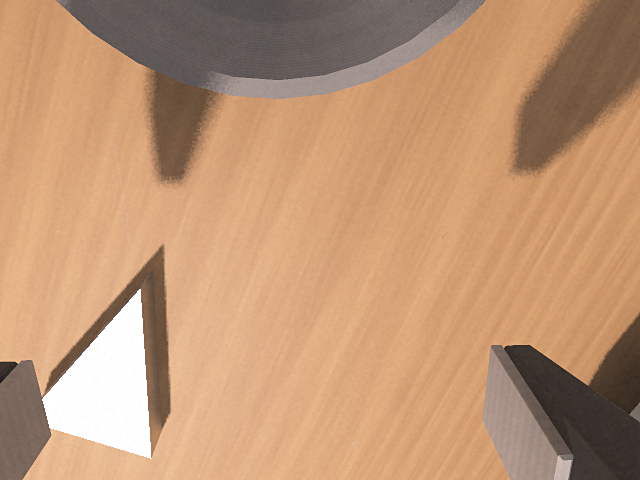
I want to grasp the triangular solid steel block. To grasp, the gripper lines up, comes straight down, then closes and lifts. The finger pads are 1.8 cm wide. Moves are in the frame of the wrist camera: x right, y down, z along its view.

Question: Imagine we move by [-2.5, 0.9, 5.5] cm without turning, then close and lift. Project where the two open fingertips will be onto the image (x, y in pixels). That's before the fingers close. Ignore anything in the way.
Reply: [58, 372] and [344, 362]

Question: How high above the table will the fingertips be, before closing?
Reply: 0.5 cm

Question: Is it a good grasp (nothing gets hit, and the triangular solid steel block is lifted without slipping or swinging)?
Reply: No.
